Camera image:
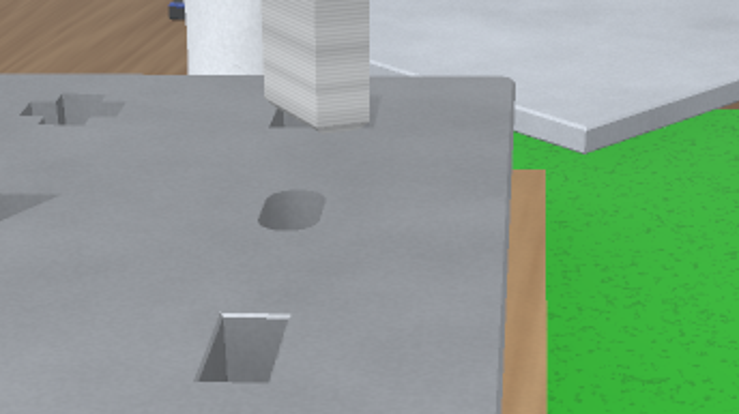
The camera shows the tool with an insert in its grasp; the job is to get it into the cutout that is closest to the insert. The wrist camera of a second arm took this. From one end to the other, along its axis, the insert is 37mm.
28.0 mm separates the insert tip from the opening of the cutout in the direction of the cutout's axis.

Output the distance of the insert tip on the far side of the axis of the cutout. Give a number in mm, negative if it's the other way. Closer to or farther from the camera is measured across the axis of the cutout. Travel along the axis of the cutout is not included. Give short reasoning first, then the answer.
Tip at (315, 118), cutout at (244, 346)
Gap along the axis ≈ 28.0 mm
Pushed straight in, it lands at (321, 346)
Its miss has a component of 2.9 px nearer to the camera
Scale that way ≈ 3.55 px/mm
Offset = 2.9 / 3.55 = 0.8 mm
Answer: -0.8

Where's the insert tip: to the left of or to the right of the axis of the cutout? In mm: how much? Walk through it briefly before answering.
Tip at (315, 118), cutout at (244, 346)
Gap along the axis ≈ 28.0 mm
Pushed straight in, it lands at (321, 346)
Its miss has a component of 77.1 px to the right
Scale that way ≈ 8.16 px/mm
Offset = 77.1 / 8.16 = 9.4 mm
Answer: 9.4 mm right

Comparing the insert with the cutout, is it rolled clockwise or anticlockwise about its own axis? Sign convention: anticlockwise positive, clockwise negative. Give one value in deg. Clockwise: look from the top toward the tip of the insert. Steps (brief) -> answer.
Across its tip, its midline runs from (297, 120) to (333, 116)
Matched to the cutout, that would run from (296, 118) to (334, 118)
So it's rolled about 29° anticlockwise
Answer: 29

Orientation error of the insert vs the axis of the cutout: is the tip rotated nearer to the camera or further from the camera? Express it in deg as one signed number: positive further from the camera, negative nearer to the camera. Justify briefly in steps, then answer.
If it were straight, the insert would be seen about 72° from end-on
It's seen about 77° from end-on
Its top leans 77 - 72 = 5° further from the camera, so its tip points nearer to the camera
Answer: -5

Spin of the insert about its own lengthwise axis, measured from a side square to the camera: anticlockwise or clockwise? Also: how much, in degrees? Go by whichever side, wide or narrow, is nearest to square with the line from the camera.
22° anticlockwise

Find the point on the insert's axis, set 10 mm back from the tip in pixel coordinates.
(313, 24)

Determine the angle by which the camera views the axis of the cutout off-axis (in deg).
65

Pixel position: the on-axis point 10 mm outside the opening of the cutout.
(240, 269)

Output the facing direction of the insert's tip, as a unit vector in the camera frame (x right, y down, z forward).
[0.02, 0.86, 0.51]
